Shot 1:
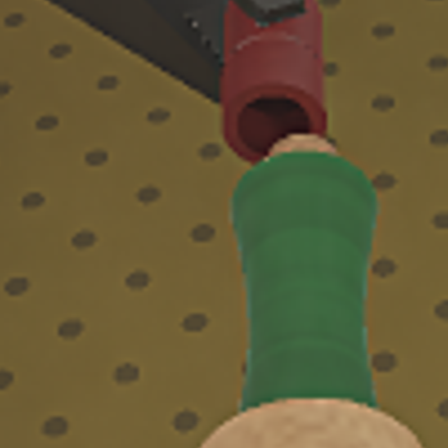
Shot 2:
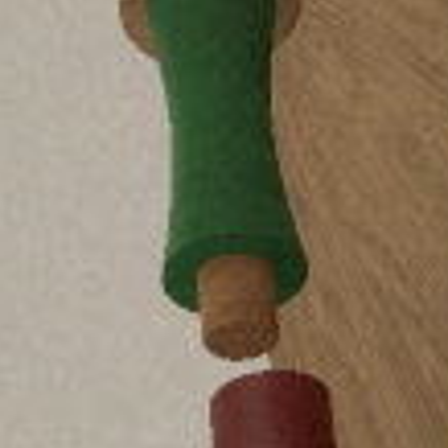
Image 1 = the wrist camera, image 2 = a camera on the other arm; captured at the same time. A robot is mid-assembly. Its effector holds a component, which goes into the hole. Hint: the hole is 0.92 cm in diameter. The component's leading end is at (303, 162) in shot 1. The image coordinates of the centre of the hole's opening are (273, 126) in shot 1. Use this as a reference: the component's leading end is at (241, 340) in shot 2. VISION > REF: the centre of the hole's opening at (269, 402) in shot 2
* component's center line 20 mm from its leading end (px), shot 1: (305, 274)
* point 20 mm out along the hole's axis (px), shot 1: (274, 231)
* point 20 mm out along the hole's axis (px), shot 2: (254, 249)
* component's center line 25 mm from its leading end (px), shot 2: (225, 165)
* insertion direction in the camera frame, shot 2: [0.09, 0.82, -0.56]
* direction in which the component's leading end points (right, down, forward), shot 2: [0.09, 0.82, -0.56]
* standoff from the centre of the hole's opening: 10.1 mm
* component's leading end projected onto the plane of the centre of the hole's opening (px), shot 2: (248, 420)
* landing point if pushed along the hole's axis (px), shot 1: (301, 111)
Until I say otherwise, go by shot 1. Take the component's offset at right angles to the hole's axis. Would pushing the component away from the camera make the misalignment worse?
No
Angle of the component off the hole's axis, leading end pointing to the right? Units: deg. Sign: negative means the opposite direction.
0
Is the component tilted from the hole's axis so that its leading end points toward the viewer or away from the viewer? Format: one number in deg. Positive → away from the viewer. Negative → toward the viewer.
0
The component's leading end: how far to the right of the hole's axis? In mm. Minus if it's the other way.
3.4
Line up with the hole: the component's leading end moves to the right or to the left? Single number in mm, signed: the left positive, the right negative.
3.4
